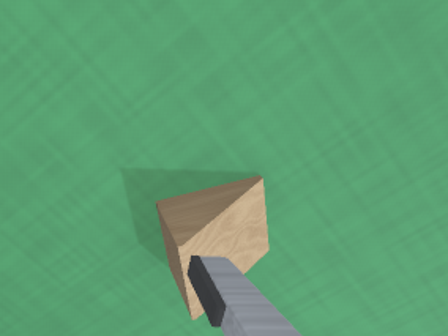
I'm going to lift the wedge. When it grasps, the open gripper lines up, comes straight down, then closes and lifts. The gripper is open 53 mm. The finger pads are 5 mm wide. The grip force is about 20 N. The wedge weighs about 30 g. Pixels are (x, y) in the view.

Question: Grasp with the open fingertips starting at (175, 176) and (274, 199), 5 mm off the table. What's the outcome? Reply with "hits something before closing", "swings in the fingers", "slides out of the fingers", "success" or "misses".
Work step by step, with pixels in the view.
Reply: Way in: clear.
The fingers overlap it by 12 mm from their tips.
They meet a corner or a slope.
That's too steep for friction to hold.
Answer: slides out of the fingers
